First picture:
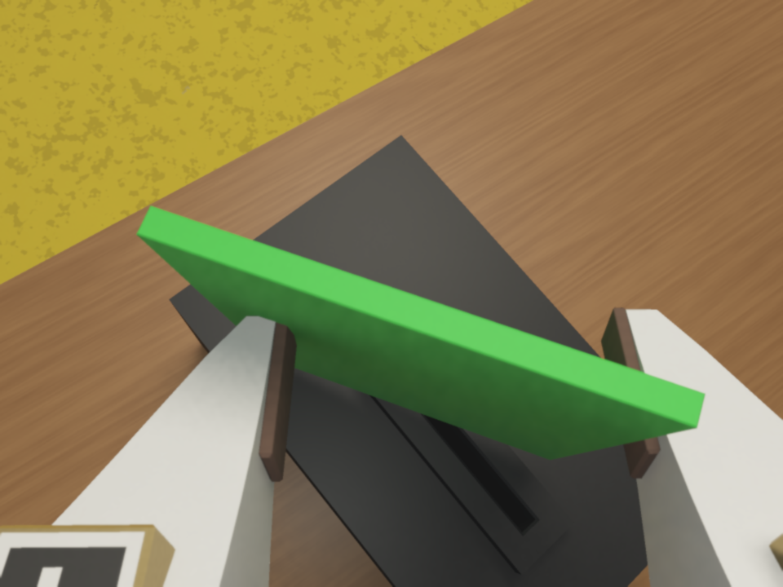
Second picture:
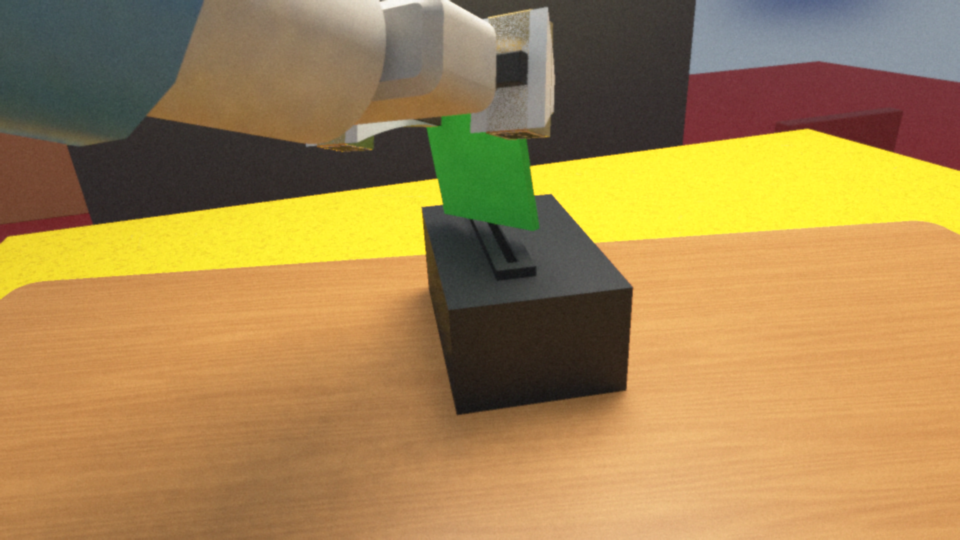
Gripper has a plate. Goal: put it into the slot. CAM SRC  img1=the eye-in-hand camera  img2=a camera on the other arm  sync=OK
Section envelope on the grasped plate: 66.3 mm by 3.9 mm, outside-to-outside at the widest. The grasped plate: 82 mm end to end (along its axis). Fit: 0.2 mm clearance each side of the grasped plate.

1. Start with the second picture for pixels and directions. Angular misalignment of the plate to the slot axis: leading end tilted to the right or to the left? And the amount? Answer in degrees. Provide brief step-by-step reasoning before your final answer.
Leading end at (488, 220)
30 mm back along its center line: (477, 158)
If it were straight, that would be at (485, 158)
The difference has a component of 8.6 px to the left
At about 2.2 px/mm, that's 8.6 / 2.2 = 3.9 mm
Its rear end leans asin(3.9 / 30) = 7° that way, so its leading end points to the right
Answer: Right, 7 deg

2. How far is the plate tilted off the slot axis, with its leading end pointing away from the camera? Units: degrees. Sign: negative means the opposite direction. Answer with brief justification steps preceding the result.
If it were straight, the plate would be seen about 69° from end-on
It's seen about 73° from end-on
Its rear end leans 73 - 69 = 4° further from the camera, so its leading end points nearer to the camera
Answer: -4

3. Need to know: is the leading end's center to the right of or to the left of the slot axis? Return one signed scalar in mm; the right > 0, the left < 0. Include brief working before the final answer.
Leading end at (488, 220), slot at (497, 233)
Gap along the axis ≈ 4.7 mm
Pushed straight in, it lands at (488, 229)
Its miss has a component of 9.1 px to the left
Scale that way ≈ 2.11 px/mm
Offset = 9.1 / 2.11 = 4.3 mm
Answer: -4.3

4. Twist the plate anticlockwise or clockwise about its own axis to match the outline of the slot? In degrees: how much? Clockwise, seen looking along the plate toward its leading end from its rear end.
Clockwise, 30 deg

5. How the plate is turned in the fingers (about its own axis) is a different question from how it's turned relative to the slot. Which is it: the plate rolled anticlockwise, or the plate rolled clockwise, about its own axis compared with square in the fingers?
Clockwise

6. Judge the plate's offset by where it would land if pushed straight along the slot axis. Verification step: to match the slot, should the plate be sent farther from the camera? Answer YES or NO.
NO

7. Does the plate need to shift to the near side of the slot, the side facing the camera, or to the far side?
near
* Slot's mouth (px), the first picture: (433, 411)
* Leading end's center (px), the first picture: (411, 400)
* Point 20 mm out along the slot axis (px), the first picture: (450, 400)
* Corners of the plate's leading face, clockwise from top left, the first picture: (280, 344), (554, 443), (549, 460), (273, 360)
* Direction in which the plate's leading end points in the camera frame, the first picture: [0.03, 0.27, 0.96]
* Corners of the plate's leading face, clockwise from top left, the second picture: (444, 214), (450, 211), (539, 228), (533, 231)
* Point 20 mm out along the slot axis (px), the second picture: (496, 192)
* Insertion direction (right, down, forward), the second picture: [0.05, 0.90, 0.43]
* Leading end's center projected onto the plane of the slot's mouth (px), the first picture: (408, 403)

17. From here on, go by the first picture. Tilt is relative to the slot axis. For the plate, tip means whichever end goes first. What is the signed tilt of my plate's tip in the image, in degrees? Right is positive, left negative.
8°

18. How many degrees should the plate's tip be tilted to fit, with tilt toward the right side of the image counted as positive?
-8°
